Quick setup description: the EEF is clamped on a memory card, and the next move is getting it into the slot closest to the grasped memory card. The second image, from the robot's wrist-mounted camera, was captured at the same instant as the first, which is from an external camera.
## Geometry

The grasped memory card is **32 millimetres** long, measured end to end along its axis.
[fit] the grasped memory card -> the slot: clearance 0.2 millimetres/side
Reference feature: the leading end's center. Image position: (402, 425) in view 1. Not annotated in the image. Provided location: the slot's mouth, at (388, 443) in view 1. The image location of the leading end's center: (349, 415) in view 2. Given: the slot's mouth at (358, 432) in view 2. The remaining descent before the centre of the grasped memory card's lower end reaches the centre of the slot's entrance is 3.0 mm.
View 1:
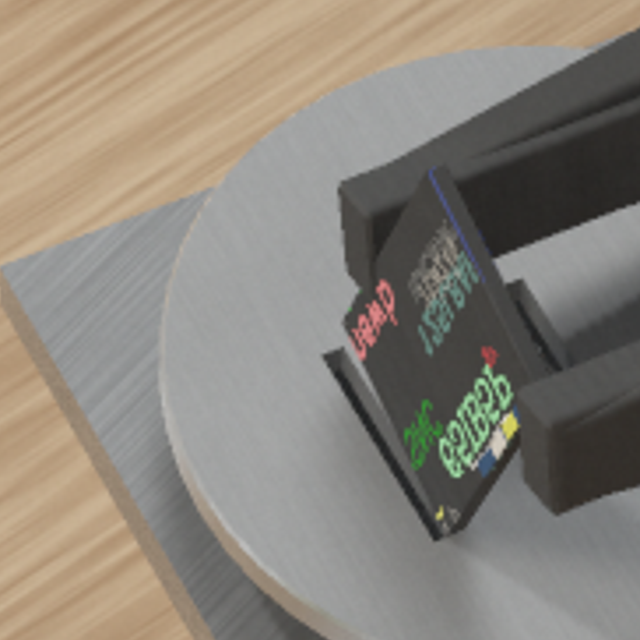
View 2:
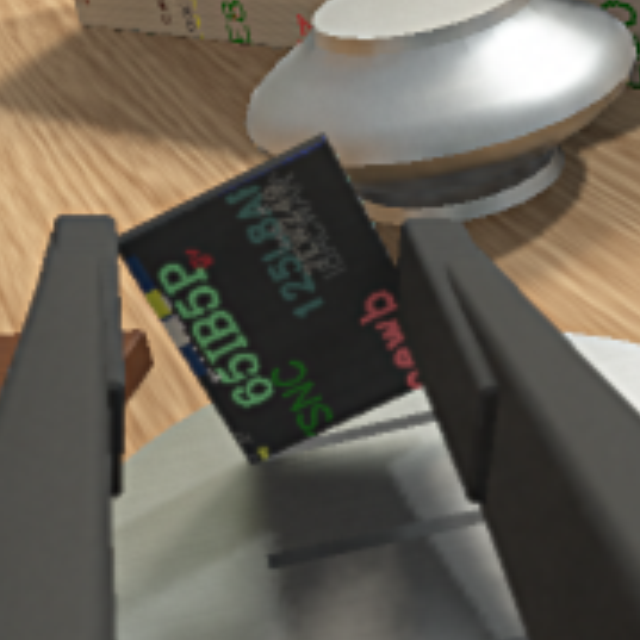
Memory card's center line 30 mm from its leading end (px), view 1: (486, 288)
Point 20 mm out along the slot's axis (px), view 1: (400, 320)
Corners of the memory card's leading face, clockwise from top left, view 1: (340, 322), (359, 316), (464, 529), (445, 536)
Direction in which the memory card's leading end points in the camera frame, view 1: [-0.25, 0.35, 0.90]
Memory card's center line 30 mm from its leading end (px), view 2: (226, 205)
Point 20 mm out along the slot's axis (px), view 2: (320, 273)
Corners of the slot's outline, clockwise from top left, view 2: (249, 451), (466, 402), (471, 413), (251, 463)
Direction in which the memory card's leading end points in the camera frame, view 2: [0.49, 0.76, 0.42]
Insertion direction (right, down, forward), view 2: [0.27, 0.89, 0.37]
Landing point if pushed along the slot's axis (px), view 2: (354, 439)
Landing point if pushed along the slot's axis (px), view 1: (400, 444)

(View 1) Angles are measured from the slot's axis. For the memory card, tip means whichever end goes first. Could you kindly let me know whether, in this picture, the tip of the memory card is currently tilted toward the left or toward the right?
The tip is tilted toward the left.

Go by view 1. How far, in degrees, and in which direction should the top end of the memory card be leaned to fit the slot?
12° to the left

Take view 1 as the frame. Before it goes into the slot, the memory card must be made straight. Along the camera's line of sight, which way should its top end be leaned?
Away from the camera

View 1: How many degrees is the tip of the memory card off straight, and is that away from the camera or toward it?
9°, away from the camera

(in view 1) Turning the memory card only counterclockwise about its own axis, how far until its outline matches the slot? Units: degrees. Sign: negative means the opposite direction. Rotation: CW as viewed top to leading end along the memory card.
0

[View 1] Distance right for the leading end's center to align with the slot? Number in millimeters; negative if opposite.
-1

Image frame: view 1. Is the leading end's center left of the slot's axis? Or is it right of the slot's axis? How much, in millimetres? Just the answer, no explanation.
Right, 1 mm
